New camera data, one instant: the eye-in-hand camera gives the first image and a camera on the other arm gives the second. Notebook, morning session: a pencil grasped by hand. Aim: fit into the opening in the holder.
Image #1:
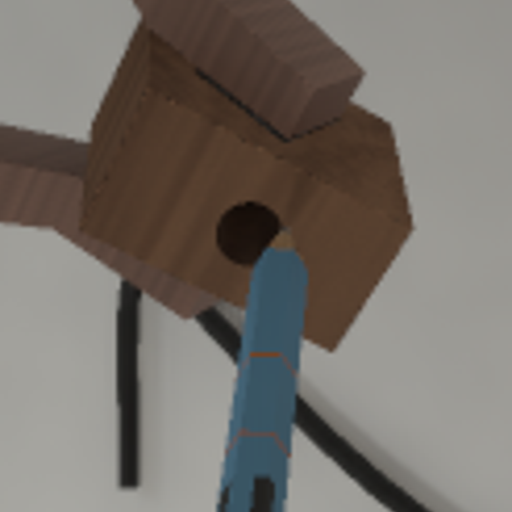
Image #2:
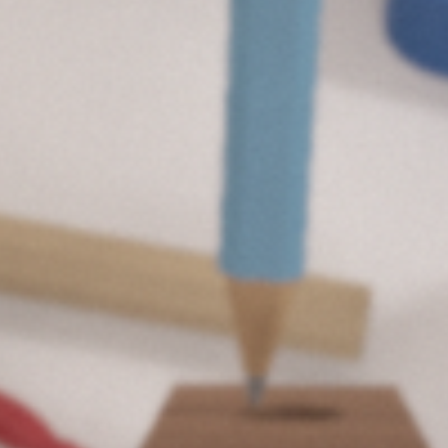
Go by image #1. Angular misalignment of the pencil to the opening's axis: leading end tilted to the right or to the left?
Right
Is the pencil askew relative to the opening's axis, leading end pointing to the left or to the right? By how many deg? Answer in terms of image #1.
6 degrees right
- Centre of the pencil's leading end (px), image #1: [285, 229]
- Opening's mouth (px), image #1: [249, 234]
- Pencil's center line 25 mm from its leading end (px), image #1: [274, 322]
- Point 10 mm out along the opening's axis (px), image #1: [251, 269]
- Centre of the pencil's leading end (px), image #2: [254, 405]
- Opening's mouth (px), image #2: [290, 413]
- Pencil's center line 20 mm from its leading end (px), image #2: [266, 182]
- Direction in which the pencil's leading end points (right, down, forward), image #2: [-0.08, 0.94, 0.34]
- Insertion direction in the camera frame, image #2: [-0.01, 0.96, 0.26]
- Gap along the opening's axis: 0.2 mm
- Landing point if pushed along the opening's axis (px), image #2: [254, 407]
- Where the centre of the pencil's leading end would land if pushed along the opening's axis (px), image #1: [285, 228]
